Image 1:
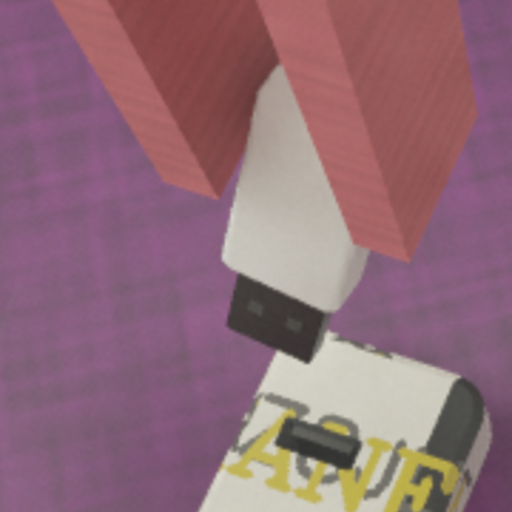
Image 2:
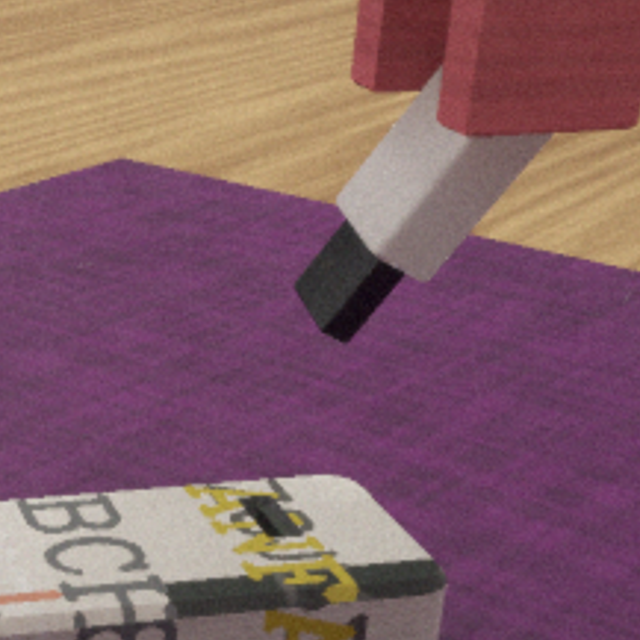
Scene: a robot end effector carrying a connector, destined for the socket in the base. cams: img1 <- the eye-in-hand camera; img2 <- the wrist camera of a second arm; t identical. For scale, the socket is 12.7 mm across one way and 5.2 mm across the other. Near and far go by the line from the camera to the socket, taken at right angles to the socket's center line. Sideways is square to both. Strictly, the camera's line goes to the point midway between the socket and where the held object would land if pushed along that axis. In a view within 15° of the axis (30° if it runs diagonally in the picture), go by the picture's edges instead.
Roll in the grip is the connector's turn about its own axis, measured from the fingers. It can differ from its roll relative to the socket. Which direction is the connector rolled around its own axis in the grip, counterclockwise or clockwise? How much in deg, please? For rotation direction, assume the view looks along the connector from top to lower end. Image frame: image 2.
Counterclockwise, 3°
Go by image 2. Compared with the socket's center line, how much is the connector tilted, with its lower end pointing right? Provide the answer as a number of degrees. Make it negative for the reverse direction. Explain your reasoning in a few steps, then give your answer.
Lower end at (318, 315)
20 mm back along its center line: (421, 190)
If it were straight, that would be at (335, 162)
The difference has a component of 88.5 px right
At about 8.36 px/mm, that's 88.5 / 8.36 = 10.6 mm
Its top leans asin(10.6 / 20) = 32° that way, so its lower end points left
Answer: -32
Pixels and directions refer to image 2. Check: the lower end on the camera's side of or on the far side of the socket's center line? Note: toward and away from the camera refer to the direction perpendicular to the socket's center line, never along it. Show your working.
Image 2: lower end at (318, 315), socket at (269, 516)
Image 1: lower end at (274, 337), socket at (318, 443)
Let g be the gap along the axis, d the offset away from image 2's camera, and s the offset to the right in image 2
s ≈ 3.4 mm
In image 2 it looks 26.6 mm out along the axis: 0.9 g + 0.44 d = 26.6
In image 1 it looks 15.0 mm out along the axis: 0.38 g + 0.91 d + 0.19 s = 15.0
Solving: g = 27.4 mm, d = 4.3 mm
Answer: Far side
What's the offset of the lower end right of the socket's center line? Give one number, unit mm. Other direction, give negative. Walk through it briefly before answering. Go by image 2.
Lower end at (318, 315), socket at (269, 516)
Gap along the axis ≈ 27.6 mm
Pushed straight in, it lands at (296, 505)
Its miss has a component of 25.7 px right
Scale that way ≈ 7.51 px/mm
Offset = 25.7 / 7.51 = 3.4 mm
Answer: 3.4
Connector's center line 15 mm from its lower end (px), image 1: (296, 253)
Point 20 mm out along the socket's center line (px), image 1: (288, 396)
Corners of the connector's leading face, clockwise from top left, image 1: (240, 308), (322, 346), (308, 366), (224, 327)
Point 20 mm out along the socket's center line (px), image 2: (284, 379)
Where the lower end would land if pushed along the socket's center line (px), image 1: (316, 409)
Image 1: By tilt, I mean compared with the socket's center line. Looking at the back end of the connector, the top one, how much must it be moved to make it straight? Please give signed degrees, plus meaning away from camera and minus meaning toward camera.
-10°
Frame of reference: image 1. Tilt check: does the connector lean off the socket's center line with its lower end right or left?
Left
